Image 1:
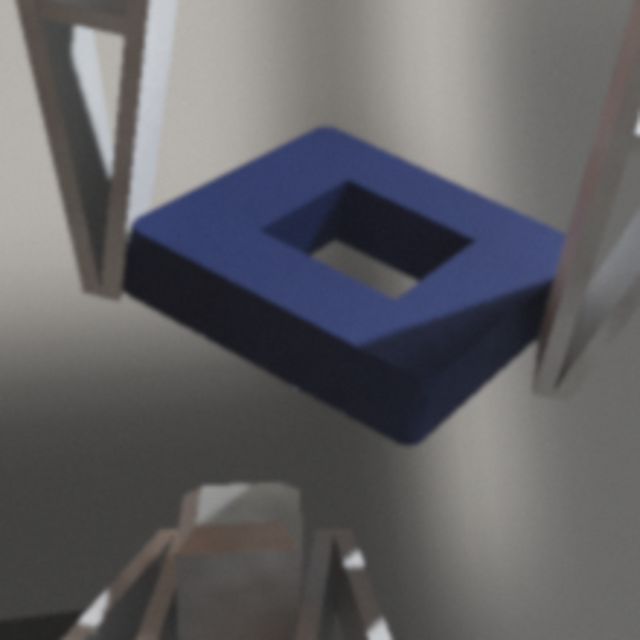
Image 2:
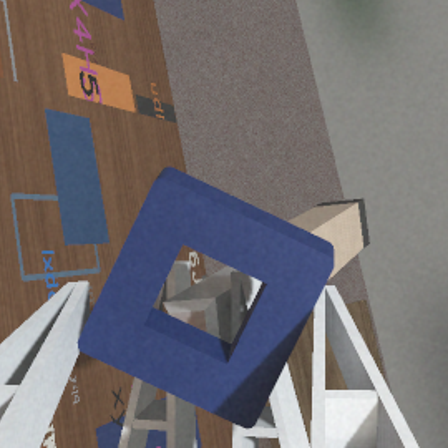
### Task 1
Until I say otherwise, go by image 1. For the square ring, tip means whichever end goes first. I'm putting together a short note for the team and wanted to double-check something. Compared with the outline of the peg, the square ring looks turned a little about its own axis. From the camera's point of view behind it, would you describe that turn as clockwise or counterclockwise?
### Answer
Clockwise
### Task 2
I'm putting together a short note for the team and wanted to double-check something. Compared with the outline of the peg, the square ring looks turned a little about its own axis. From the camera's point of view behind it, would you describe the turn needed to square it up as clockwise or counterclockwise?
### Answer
Counterclockwise
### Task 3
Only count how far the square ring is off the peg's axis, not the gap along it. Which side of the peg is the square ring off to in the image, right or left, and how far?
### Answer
Right, 9.8 mm
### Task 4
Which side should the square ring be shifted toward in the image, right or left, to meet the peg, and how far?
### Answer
Left, 9.8 mm
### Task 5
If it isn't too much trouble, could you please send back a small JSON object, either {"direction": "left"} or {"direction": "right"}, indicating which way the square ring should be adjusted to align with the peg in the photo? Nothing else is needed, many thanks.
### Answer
{"direction": "left"}
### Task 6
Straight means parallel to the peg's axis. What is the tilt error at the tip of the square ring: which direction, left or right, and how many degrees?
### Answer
Left, 11°
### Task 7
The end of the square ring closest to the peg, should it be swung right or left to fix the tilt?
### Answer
It should be swung right.
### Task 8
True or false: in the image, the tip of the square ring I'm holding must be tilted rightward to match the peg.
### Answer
True
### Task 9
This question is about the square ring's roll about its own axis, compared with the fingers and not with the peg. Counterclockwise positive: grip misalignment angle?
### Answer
-25°
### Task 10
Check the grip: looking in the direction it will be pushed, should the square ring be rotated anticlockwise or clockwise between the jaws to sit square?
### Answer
It should be rotated anticlockwise between the jaws.
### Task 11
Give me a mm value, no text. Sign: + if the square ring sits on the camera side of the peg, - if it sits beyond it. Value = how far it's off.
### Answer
-8.9
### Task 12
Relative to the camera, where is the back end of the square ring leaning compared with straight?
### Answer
Toward the camera
